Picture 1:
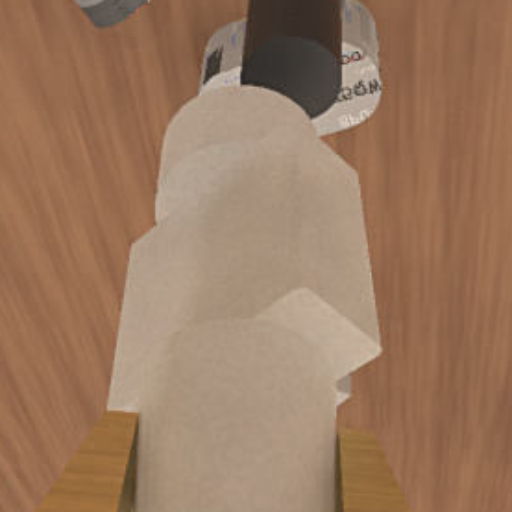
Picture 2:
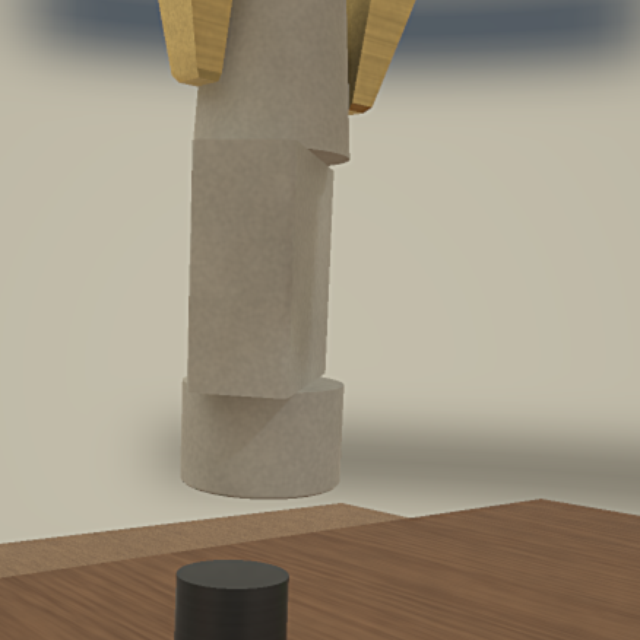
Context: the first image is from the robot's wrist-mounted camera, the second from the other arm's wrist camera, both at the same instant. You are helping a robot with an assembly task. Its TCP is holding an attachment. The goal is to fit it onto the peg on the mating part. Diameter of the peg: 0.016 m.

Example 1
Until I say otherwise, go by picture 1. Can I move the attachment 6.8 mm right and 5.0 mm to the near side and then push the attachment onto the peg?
Not yet. Tilt the attachment's rear end 3° left and 5° to the far side, pivoting on its leading end. Then make that move, and guide it straight on.
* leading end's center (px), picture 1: (241, 153)
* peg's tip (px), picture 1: (290, 81)
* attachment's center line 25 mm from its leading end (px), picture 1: (239, 260)
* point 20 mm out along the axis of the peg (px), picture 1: (286, 163)
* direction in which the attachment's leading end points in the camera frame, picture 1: [0.02, -0.69, 0.72]
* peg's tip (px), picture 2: (232, 573)
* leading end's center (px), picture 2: (260, 478)
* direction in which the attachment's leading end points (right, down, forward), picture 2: [-0.04, 0.99, 0.12]
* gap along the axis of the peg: 12.5 mm
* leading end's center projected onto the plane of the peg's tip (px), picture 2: (257, 560)
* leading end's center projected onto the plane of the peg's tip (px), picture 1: (246, 104)
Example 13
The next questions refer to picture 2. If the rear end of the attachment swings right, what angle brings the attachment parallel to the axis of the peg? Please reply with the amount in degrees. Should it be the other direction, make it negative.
0
